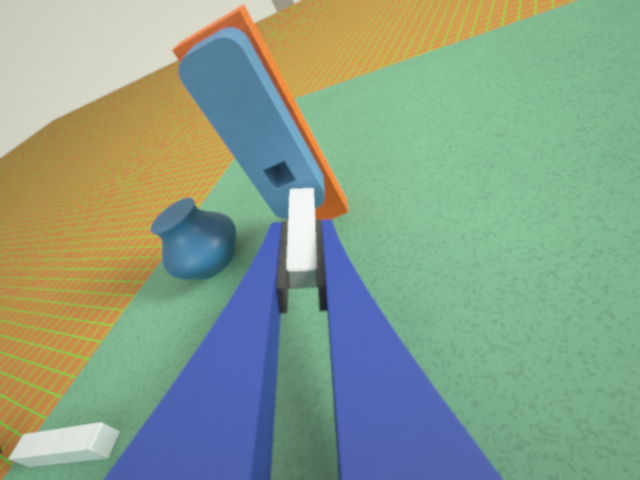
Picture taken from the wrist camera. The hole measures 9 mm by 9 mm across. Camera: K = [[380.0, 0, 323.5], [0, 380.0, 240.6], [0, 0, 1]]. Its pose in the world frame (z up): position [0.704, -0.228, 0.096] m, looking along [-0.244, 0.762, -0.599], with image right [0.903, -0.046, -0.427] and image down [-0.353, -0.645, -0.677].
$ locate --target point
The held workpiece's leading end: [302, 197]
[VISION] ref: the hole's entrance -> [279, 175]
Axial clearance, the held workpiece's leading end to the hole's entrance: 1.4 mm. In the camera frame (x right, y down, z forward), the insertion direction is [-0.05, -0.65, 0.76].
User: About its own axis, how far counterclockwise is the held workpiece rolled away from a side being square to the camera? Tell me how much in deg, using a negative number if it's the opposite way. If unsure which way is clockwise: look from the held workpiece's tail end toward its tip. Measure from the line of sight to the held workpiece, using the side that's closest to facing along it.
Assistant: 3
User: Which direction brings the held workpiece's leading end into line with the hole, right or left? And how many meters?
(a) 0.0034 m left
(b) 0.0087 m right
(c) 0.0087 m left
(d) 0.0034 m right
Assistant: c
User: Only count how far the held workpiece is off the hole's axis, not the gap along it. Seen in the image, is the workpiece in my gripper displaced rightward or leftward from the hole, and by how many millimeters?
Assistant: Rightward, 8.7 mm
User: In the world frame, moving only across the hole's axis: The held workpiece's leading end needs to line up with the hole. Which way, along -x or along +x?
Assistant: -x
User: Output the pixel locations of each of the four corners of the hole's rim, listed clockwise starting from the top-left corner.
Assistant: [262, 170], [284, 160], [296, 180], [275, 189]
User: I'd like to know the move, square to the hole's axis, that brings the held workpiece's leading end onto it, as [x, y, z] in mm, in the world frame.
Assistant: [-3.4, 0.0, 11.4]
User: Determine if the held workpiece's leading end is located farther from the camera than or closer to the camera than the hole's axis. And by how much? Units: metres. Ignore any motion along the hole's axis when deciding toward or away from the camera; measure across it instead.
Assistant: 0.0082 m farther
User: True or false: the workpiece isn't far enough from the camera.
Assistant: False
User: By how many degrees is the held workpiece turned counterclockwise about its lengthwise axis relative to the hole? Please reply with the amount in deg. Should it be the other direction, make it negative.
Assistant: -24
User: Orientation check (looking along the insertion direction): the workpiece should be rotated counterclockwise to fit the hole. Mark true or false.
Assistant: True
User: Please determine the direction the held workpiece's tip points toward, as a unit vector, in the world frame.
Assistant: [0.00, 1.00, 0.00]
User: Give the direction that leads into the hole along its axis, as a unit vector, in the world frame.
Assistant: [0.00, 1.00, 0.00]
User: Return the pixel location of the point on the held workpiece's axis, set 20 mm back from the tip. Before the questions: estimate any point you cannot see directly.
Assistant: [302, 230]
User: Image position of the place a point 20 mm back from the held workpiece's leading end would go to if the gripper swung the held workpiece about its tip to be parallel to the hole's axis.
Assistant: [302, 230]
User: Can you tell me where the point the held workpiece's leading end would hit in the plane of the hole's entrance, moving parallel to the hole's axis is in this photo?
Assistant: [302, 195]
